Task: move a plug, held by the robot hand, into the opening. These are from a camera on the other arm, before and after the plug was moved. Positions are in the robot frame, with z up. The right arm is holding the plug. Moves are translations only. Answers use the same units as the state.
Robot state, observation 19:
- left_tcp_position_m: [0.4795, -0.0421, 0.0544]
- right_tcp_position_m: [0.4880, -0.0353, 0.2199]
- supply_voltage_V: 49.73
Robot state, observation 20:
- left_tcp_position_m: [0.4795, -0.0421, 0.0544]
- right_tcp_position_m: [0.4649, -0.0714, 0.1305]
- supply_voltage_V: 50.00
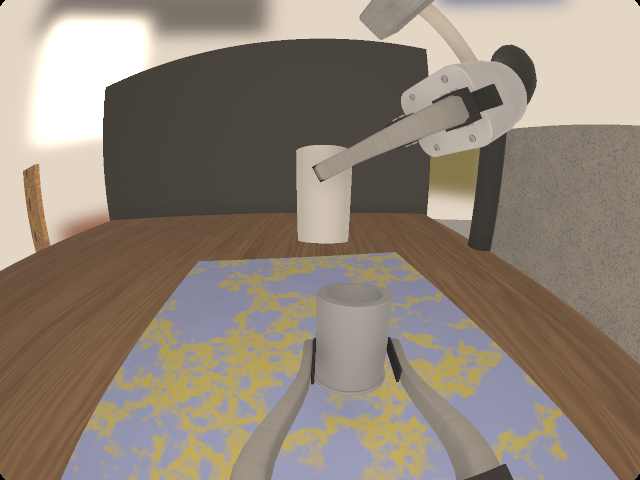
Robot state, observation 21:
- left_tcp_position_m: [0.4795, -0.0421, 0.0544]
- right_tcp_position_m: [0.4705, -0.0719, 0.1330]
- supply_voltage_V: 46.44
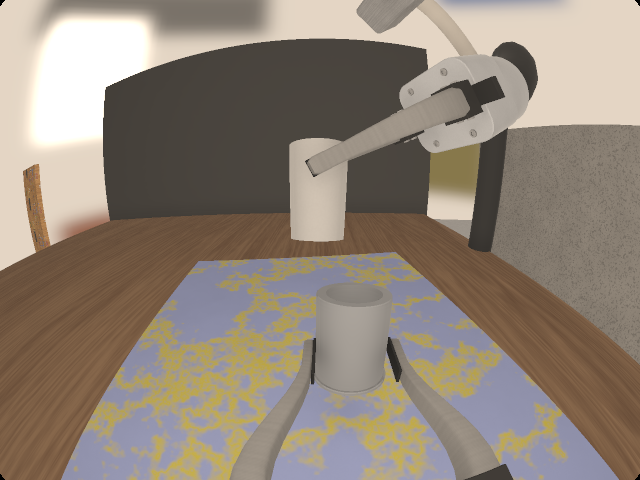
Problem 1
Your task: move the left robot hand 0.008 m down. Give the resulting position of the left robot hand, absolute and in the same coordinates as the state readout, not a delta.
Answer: [0.4795, -0.0421, 0.0464]
